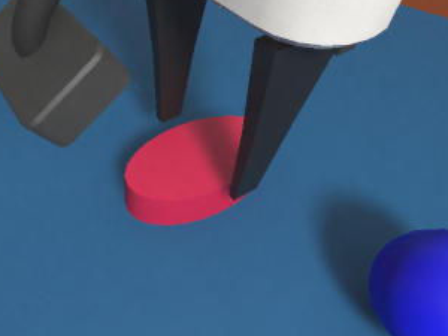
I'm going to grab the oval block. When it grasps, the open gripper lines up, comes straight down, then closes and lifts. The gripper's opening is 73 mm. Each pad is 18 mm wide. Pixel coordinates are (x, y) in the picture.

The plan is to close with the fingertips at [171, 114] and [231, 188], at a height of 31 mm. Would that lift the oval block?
No
